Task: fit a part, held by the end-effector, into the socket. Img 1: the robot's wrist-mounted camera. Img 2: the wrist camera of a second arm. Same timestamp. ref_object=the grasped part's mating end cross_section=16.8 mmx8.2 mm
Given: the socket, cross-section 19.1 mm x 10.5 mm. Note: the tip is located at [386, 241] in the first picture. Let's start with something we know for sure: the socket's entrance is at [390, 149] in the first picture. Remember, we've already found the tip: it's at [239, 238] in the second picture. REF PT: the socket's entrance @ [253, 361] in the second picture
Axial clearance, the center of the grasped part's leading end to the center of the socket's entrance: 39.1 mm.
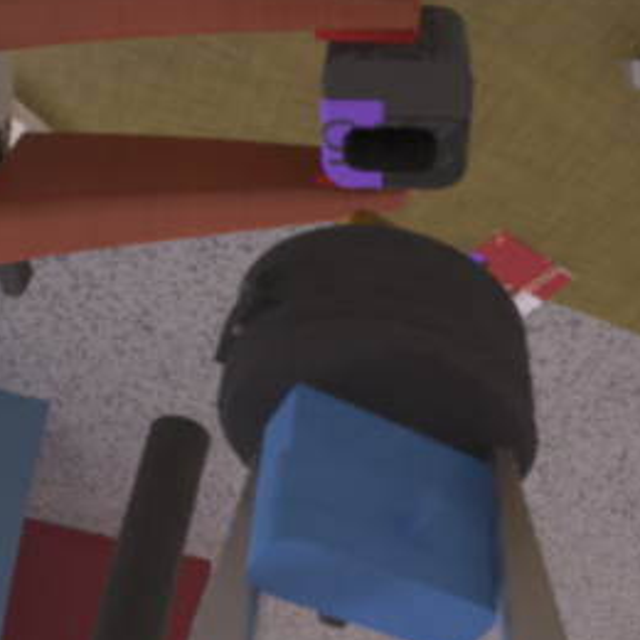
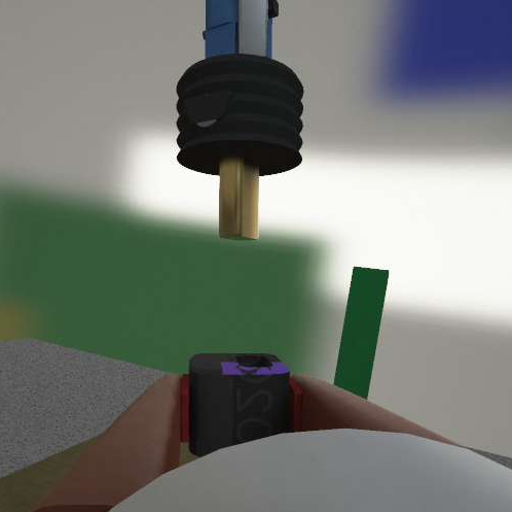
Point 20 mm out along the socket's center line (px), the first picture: [388, 204]
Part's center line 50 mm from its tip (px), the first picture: [378, 467]
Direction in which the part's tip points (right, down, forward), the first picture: [0.02, -0.79, 0.61]
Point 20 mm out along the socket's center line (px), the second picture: [254, 299]
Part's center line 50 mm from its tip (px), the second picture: [240, 73]
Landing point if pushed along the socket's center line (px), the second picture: [238, 361]
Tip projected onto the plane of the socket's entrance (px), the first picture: [390, 128]
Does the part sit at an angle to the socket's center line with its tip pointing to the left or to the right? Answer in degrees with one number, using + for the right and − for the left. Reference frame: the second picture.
0
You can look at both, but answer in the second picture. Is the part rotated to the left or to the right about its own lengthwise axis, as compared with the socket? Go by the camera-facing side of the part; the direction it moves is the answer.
Left
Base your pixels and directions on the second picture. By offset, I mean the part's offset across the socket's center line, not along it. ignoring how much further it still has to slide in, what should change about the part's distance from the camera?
make it farther
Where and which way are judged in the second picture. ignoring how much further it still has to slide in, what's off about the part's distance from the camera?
it's too close
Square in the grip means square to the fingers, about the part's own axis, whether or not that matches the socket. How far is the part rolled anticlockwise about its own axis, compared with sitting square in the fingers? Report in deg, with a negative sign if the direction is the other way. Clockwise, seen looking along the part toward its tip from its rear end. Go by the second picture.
-29
